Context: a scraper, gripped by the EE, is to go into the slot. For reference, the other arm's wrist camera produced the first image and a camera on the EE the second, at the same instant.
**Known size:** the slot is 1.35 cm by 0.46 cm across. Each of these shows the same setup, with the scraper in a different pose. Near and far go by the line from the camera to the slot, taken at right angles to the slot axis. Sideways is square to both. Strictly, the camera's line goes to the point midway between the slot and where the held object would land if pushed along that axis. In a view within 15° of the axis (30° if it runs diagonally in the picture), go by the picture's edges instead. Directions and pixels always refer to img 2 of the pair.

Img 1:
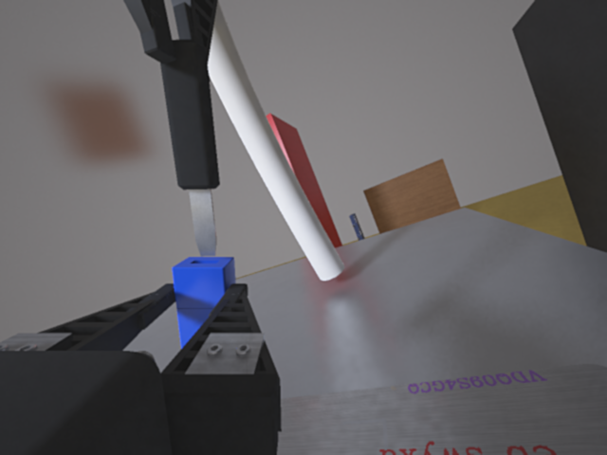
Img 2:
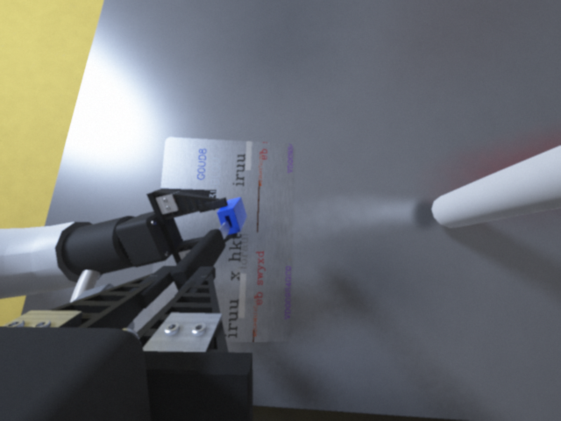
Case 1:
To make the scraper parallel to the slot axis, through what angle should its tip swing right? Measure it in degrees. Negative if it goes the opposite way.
-2
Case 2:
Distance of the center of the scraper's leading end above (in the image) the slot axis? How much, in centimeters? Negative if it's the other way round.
-0.18
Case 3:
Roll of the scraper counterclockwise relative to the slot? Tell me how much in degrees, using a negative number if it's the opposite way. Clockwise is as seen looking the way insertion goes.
1
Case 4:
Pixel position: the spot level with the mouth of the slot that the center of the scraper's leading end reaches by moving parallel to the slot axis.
x=229, y=223
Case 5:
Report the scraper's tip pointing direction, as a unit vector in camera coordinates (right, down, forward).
[0.01, -0.26, 0.97]

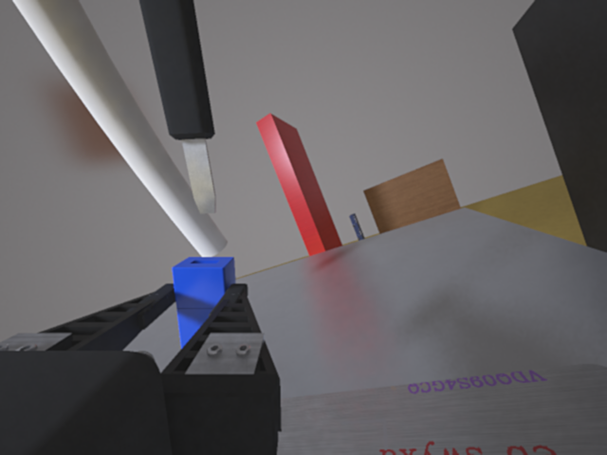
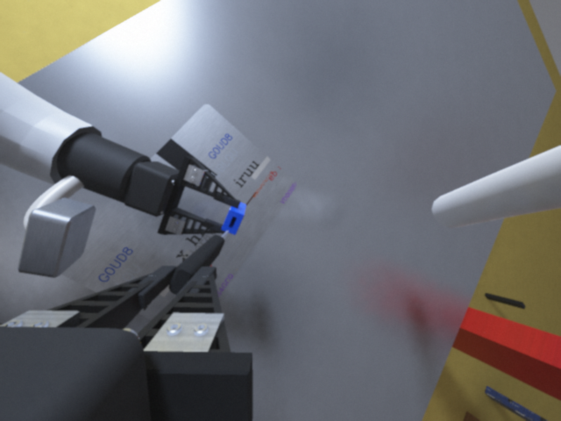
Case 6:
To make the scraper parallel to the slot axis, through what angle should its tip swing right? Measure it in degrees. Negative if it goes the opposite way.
-8
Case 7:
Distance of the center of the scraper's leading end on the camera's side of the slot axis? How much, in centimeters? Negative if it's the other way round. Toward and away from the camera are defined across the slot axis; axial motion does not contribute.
-0.39
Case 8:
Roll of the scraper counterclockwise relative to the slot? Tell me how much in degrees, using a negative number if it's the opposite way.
-1
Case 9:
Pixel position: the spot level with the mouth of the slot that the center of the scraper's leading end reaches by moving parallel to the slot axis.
x=230, y=225
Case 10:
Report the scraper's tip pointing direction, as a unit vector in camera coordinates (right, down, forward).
[0.00, -0.16, 0.99]

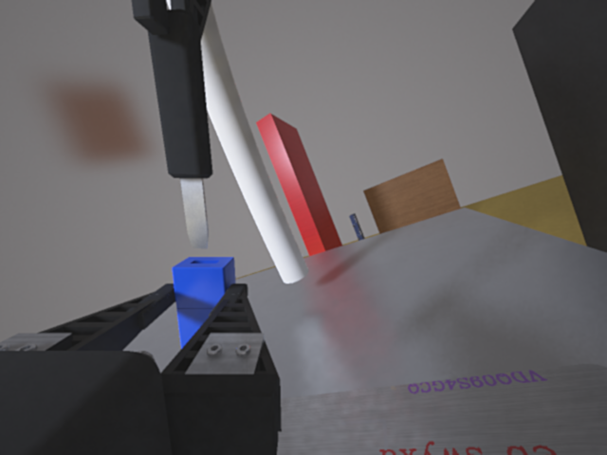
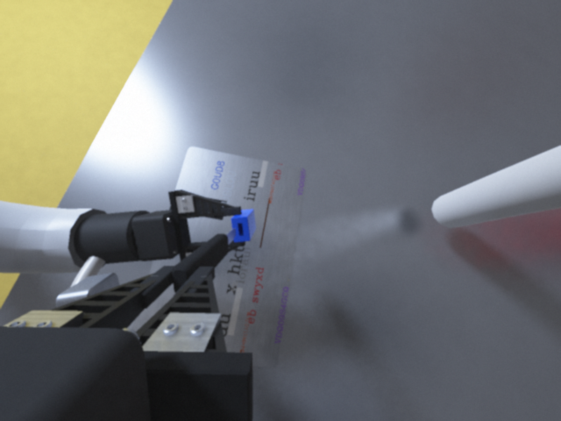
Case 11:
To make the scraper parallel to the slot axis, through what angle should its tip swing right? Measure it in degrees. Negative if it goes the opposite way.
-5
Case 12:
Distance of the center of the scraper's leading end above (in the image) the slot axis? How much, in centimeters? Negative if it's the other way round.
0.00
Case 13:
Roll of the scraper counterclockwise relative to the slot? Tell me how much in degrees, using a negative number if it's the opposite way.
-6
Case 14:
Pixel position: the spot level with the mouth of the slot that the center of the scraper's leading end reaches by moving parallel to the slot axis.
x=237, y=229
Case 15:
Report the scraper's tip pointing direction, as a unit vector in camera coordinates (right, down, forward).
[0.09, -0.18, 0.98]
